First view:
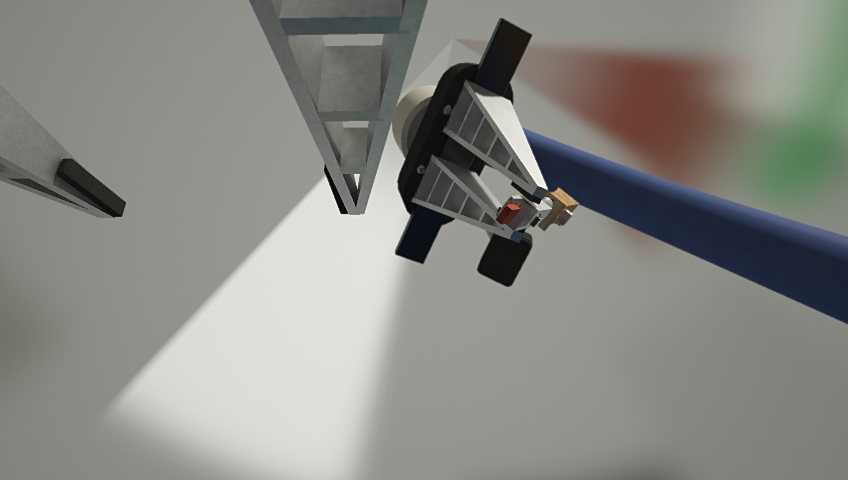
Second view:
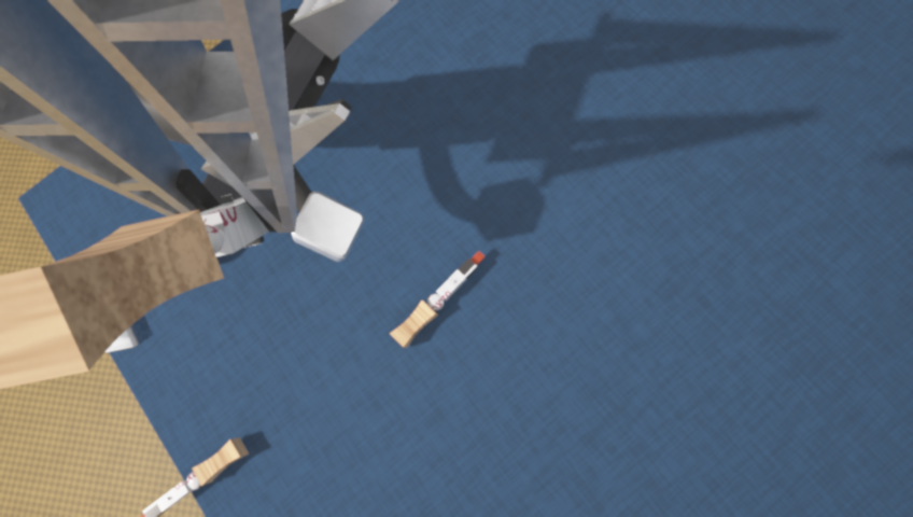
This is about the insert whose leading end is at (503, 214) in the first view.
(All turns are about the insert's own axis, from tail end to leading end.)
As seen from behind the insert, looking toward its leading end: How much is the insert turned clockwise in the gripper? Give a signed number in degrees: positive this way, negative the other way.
-11
